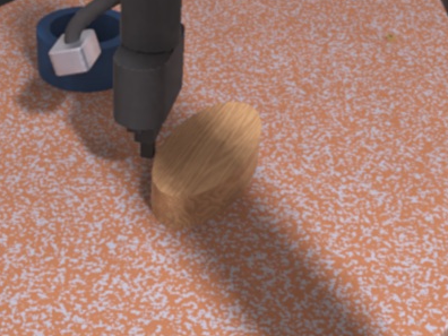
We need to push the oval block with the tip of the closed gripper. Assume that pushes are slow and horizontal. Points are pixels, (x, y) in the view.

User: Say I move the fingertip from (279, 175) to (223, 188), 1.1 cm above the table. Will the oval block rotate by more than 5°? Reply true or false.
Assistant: true
